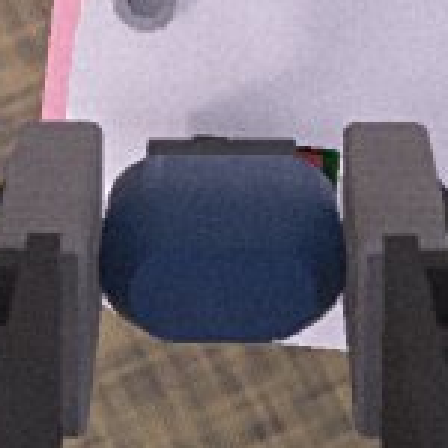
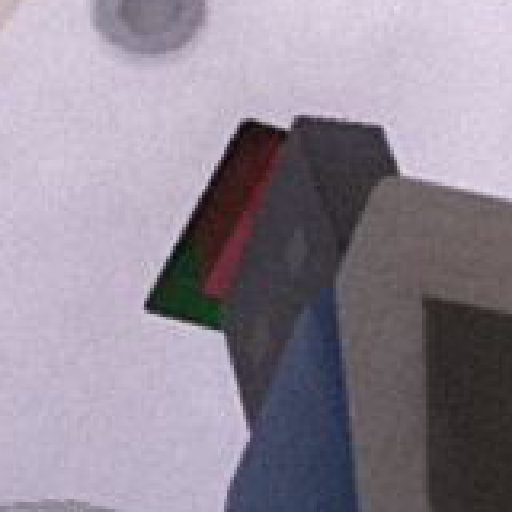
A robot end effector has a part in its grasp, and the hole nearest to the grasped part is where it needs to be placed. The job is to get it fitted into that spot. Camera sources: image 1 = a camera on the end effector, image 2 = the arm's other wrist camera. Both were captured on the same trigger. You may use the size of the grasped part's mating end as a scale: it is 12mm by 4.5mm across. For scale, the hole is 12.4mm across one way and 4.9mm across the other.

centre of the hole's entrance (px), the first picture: (263, 170)
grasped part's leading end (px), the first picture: (221, 165)
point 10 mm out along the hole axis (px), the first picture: (266, 224)
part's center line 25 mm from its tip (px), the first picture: (222, 272)
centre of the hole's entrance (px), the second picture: (237, 228)
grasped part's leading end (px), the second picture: (298, 217)
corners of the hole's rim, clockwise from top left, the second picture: (243, 115), (337, 144), (231, 335), (139, 310)
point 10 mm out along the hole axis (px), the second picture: (254, 374)
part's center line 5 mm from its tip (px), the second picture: (321, 291)
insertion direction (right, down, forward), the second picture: [-0.14, -0.44, 0.89]
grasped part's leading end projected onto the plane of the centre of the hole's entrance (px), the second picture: (292, 178)
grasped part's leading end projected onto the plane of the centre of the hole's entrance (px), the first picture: (221, 151)
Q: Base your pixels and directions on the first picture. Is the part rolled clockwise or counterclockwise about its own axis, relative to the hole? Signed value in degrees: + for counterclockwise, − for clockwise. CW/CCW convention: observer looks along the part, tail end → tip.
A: 6
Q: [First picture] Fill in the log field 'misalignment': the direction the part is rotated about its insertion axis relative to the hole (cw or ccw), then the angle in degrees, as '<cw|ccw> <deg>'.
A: ccw 6
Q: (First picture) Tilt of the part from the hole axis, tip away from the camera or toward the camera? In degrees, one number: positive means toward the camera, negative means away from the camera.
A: -7
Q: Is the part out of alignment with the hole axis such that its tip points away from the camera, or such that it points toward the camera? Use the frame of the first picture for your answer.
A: away
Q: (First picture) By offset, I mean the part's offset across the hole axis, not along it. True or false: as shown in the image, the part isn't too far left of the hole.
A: False
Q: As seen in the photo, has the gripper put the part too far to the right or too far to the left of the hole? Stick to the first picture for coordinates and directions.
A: It has put it too far to the left.
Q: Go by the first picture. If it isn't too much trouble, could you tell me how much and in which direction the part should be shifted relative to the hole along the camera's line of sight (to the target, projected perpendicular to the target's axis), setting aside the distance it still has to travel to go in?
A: 1.8 mm away from the camera
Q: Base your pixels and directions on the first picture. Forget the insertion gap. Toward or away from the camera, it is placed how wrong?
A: Too much toward the camera
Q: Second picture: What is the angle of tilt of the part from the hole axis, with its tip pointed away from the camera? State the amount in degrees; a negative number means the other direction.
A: -3
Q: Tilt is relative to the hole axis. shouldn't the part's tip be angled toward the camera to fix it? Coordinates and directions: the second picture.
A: no
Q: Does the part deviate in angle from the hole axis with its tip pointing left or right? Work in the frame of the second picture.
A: left
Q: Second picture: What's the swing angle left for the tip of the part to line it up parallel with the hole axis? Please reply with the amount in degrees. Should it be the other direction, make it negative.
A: -6
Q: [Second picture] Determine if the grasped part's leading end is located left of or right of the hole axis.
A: right
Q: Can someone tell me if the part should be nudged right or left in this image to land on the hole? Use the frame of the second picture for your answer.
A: It should be nudged left.
